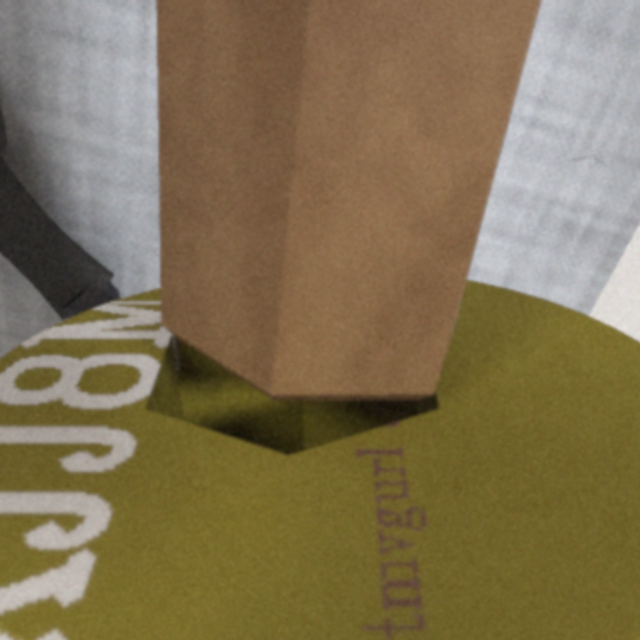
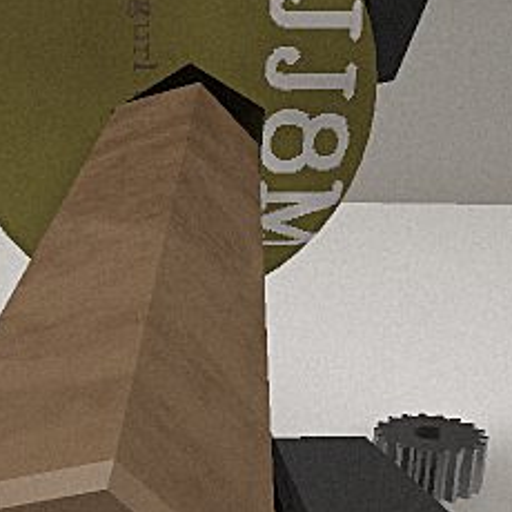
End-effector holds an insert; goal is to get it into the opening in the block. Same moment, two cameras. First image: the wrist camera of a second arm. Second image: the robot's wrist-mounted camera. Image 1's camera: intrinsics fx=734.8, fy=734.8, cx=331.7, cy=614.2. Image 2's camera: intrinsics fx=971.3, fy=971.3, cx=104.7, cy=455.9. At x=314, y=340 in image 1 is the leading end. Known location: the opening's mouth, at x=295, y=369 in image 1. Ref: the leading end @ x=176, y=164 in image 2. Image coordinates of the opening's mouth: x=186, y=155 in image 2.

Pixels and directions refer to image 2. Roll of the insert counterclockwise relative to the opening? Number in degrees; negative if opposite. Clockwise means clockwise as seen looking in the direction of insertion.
-14
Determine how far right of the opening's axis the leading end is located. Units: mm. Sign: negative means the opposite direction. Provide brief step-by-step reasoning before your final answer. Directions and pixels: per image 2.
Leading end at x=176, y=164, opening at x=186, y=155
Gap along the axis ≈ 2.4 mm
Pushed straight in, it lands at x=175, y=161
Its miss has a component of 10.7 px left
Scale that way ≈ 5.68 px/mm
Offset = 10.7 / 5.68 = 1.9 mm
So: -1.9
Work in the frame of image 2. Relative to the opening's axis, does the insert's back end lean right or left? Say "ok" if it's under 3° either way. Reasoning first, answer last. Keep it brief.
Leading end at x=176, y=164
50 mm back along its center line: x=153, y=262
If it were straight, that would be at x=210, y=262
The difference has a component of 56.3 px left
At about 7.69 px/mm, that's 56.3 / 7.69 = 7.3 mm
Its back end leans asin(7.3 / 50) = 8° that way, so its leading end points right
So: left
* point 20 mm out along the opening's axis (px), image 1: x=285, y=124
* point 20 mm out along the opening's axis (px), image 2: x=198, y=186
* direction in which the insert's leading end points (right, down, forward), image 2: [0.12, -0.51, 0.85]
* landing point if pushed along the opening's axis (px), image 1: x=314, y=364
